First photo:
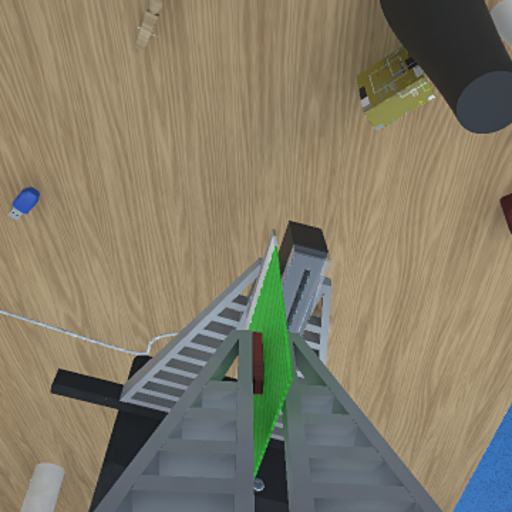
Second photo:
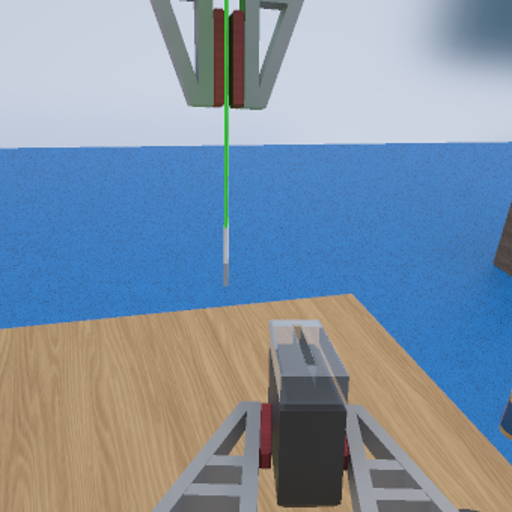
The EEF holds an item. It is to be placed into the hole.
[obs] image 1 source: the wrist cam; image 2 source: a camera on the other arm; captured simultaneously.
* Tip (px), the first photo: [260, 272]
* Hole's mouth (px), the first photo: [294, 308]
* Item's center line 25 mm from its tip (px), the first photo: [263, 325]
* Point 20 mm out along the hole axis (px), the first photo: [300, 349]
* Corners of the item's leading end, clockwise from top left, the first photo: [272, 229], [275, 230], [249, 311], [246, 310]
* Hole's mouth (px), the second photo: [303, 342]
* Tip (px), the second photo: [226, 274]
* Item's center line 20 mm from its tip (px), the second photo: [226, 167]
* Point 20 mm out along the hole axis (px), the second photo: [307, 229]
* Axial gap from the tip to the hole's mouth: 9.9 mm
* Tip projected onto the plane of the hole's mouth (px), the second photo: [226, 323]
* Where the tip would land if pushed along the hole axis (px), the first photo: [259, 255]
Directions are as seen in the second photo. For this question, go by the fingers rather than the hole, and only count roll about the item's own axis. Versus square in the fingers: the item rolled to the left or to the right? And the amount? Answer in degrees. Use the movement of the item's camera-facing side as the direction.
Left, 12°
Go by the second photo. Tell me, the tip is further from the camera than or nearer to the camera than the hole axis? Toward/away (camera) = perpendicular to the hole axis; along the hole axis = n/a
Further
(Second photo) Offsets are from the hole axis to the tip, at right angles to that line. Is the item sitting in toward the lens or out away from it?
out
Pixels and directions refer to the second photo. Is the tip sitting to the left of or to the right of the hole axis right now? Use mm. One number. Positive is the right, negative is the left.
-14.7
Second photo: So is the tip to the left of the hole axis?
Yes
